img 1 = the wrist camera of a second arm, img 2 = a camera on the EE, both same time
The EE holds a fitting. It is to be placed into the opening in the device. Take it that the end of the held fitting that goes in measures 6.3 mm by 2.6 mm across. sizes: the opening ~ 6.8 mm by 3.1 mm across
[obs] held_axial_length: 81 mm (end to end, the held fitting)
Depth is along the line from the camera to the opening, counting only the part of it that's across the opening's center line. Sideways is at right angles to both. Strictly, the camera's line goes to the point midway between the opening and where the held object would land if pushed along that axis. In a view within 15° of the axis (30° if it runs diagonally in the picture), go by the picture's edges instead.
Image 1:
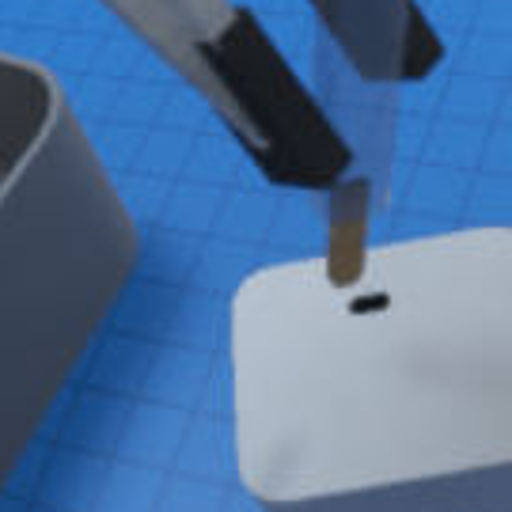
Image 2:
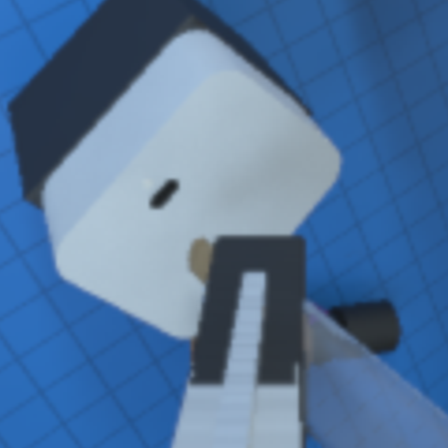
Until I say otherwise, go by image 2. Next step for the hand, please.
Swing the fitting's rear end 10° left and 14° to the far side, pivoting on its tip. Twist it 19° clockwise, as seen from its rear end. Move the fitting 0.6 mm left and 4.8 mm to the near side. Then guide it straight in.
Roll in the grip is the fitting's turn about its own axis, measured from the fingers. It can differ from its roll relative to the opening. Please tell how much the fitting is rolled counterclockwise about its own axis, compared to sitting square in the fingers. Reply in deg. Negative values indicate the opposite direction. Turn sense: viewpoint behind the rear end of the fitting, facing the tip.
-31
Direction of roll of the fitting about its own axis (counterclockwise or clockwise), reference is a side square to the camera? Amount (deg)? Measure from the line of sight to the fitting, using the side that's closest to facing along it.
Can't tell exactly from this view: somewhere between 21° counterclockwise and 56° counterclockwise. A closer look or another angle would help.
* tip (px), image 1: [345, 283]
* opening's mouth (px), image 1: [369, 303]
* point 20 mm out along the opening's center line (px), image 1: [343, 233]
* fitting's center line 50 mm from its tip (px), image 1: [361, 14]
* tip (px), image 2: [193, 250]
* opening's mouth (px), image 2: [164, 194]
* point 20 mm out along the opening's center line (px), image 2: [192, 256]
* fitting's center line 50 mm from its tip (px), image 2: [320, 372]
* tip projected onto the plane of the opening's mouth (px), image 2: [174, 210]
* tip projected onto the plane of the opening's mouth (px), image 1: [362, 328]
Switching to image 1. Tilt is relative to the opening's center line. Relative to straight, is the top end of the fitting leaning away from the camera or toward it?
It leans 5 degrees away from the camera.
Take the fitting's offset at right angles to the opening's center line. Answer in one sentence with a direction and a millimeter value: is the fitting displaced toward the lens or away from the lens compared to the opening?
It is displaced 4.1 mm toward the lens.
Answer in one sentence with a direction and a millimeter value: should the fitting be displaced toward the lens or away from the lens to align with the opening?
It should be displaced 4.1 mm away from the lens.
